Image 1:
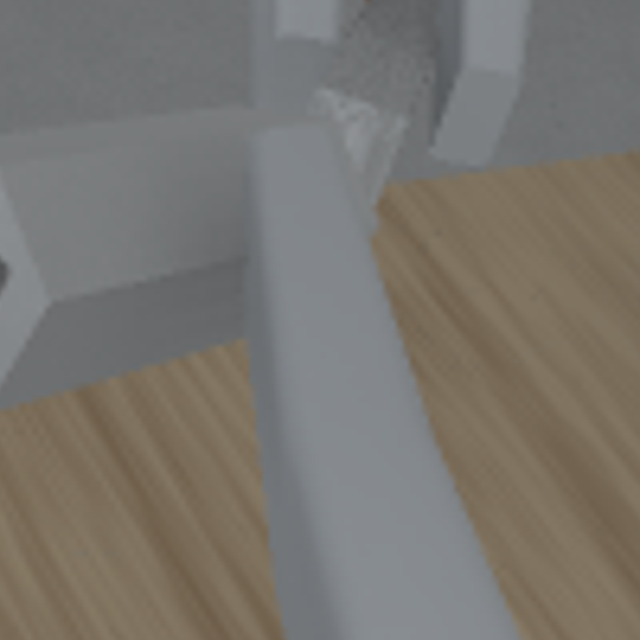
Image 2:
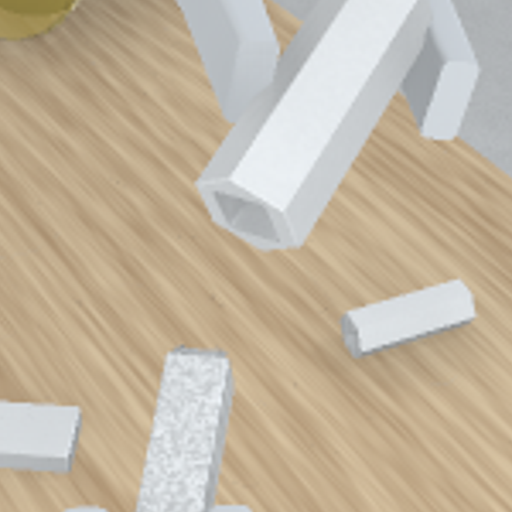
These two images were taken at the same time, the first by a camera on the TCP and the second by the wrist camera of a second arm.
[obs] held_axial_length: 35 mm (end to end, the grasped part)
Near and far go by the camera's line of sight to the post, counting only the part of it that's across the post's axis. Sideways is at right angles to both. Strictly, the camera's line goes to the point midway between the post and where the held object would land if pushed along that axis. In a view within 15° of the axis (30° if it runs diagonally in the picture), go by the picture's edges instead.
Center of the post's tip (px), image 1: [343, 152]
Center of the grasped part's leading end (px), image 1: [279, 209]
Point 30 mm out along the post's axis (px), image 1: [278, 285]
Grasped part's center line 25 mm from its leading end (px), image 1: [43, 258]
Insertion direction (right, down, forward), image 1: [0.25, -0.18, 0.95]
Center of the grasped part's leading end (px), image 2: [246, 216]
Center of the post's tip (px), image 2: [203, 356]
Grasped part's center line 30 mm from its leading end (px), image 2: [370, 24]
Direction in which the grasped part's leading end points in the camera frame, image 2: [-0.52, 0.81, -0.27]
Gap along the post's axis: 17 mm
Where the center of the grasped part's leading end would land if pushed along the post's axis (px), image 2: [221, 358]
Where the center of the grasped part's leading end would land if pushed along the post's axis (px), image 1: [316, 141]
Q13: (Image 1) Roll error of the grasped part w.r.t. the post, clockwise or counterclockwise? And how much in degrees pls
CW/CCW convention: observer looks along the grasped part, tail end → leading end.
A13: Clockwise, 12°
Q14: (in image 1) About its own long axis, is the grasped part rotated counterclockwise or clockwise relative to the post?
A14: Clockwise
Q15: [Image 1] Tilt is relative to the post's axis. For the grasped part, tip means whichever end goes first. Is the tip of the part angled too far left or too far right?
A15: Too far right
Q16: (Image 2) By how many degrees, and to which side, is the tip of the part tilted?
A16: 20° to the left
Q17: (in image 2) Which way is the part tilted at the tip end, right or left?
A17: Left
